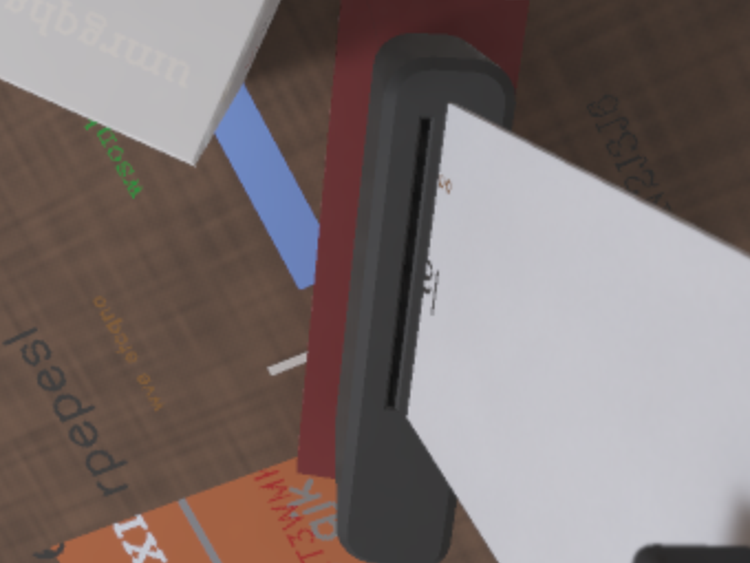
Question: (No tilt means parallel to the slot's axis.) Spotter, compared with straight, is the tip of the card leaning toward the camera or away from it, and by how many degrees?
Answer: Toward the camera, 5°

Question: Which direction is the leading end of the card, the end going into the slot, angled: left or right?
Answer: left

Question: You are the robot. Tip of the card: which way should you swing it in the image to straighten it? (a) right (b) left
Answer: a

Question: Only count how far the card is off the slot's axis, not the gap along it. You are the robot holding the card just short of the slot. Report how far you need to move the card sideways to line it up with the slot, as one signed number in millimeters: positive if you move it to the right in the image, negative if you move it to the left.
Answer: -3 mm

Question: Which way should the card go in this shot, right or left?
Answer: It should go left.

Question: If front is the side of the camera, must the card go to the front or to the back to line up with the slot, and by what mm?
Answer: To the back, 5 mm.
